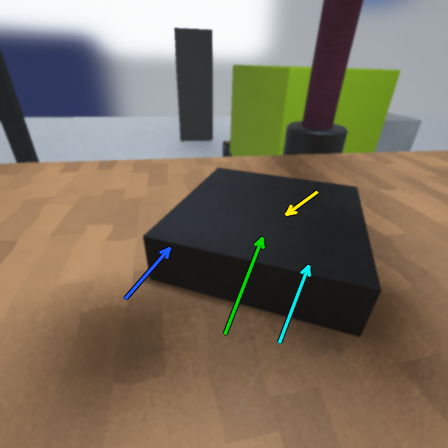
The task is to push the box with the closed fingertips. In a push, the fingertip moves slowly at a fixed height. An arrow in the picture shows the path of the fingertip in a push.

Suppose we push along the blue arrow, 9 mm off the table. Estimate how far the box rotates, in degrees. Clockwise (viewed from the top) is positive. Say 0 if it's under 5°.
16
